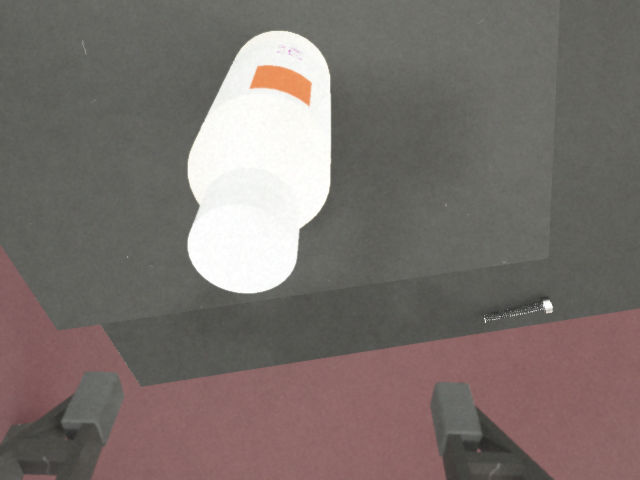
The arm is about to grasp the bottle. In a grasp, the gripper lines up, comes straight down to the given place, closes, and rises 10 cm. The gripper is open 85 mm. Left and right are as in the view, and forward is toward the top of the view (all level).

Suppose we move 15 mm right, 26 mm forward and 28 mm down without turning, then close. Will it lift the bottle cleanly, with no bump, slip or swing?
No.

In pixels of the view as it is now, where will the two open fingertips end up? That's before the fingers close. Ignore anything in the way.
(185, 247) and (479, 256)
